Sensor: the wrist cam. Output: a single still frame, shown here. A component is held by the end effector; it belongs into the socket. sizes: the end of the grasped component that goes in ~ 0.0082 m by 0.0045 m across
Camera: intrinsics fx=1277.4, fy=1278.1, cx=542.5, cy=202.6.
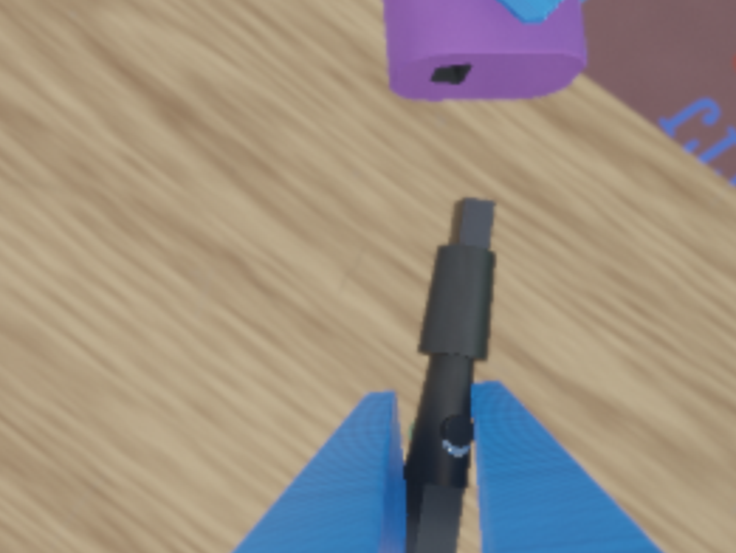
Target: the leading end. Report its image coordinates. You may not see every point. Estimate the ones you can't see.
(473, 201)
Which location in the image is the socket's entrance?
(450, 74)
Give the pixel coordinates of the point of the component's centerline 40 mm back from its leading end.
(435, 476)
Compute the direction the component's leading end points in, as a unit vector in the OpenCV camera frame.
[0.12, -0.97, 0.20]
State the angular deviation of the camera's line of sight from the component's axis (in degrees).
79°
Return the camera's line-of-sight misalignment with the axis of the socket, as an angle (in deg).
71°
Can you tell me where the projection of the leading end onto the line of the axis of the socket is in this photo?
(461, 202)
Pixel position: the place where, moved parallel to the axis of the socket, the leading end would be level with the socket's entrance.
(462, 74)
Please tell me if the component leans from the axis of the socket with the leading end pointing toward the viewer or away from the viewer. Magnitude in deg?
toward, 2°
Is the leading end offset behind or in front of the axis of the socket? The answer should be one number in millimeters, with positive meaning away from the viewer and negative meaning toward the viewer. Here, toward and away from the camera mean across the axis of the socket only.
1
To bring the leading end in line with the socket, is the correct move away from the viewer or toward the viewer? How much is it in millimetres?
toward, 1 mm
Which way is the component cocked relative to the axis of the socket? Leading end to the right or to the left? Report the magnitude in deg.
right, 13°
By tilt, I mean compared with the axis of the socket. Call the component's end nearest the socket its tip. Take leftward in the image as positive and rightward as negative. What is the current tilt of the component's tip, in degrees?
-13°
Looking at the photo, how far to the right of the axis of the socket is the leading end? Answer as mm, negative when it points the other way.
2
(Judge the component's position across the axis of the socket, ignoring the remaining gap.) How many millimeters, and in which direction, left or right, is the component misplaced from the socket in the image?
2 mm, right
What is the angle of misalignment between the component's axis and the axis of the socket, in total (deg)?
13°
